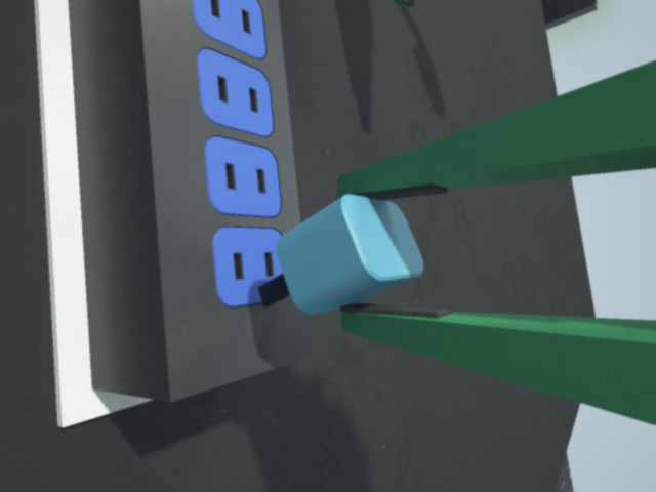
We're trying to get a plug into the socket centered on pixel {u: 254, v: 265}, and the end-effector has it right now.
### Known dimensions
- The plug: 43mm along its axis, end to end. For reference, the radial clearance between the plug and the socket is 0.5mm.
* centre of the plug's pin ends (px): (276, 295)
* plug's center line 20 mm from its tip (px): (323, 270)
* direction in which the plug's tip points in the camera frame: [-0.72, 0.42, 0.56]
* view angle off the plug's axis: 47 deg
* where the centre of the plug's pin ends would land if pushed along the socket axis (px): (265, 296)
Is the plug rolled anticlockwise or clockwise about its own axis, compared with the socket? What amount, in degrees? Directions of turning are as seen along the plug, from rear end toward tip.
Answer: 0 deg
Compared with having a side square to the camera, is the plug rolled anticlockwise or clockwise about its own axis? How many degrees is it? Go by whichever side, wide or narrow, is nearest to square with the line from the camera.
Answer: 15 deg clockwise
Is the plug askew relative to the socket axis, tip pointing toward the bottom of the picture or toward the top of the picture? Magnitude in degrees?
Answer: 17 deg down
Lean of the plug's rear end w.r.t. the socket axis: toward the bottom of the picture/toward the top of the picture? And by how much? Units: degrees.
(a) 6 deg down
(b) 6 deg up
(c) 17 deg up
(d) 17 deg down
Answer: c
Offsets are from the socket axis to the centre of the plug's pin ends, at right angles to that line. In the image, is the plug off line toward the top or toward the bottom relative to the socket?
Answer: Toward the bottom
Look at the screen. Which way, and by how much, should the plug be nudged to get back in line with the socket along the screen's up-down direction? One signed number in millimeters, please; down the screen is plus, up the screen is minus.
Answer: -10 mm
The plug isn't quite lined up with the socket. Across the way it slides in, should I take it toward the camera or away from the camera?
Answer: toward
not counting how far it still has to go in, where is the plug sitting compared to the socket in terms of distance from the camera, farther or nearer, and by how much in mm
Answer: farther, 3 mm
